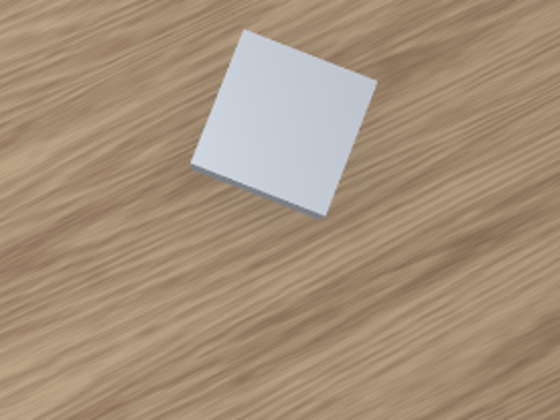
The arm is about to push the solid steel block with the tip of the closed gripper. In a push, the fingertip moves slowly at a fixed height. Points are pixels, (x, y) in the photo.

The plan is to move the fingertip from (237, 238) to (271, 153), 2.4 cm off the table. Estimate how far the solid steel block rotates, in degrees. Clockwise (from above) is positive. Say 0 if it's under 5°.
0
